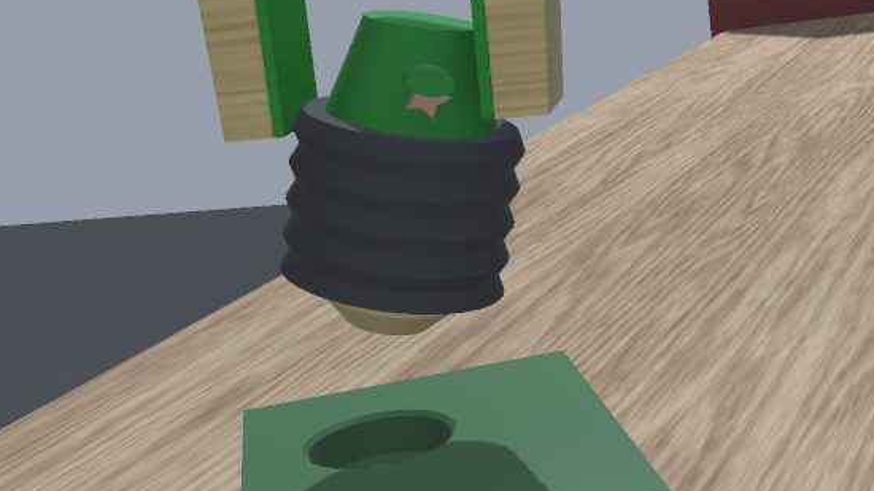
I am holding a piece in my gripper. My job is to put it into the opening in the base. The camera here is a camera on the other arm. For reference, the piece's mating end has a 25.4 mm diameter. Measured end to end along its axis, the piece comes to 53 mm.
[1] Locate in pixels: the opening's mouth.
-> (379, 437)
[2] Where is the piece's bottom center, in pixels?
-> (386, 320)
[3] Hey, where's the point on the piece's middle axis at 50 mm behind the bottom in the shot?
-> (420, 38)
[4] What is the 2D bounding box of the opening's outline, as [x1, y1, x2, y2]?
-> [307, 411, 451, 466]
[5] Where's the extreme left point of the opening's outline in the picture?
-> (307, 450)
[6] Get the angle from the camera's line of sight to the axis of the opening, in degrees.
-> 70°
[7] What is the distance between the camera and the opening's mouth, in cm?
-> 26.1 cm
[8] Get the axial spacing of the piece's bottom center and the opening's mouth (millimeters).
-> 22.5 mm
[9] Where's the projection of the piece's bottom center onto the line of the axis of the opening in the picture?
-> (358, 322)
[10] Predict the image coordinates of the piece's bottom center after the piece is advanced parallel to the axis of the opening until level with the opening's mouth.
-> (407, 436)
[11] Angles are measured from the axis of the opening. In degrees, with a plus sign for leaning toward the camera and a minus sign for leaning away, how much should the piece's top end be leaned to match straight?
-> -5°
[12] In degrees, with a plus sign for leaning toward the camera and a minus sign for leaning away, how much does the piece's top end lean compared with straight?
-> +5°
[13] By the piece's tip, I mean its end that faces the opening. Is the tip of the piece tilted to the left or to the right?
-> The tip is tilted to the left.
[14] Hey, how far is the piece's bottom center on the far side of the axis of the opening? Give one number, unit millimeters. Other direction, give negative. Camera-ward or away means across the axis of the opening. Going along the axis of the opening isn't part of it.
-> -2.3
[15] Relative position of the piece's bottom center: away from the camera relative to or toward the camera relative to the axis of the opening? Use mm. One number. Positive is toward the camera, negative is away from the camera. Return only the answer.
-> 2.3
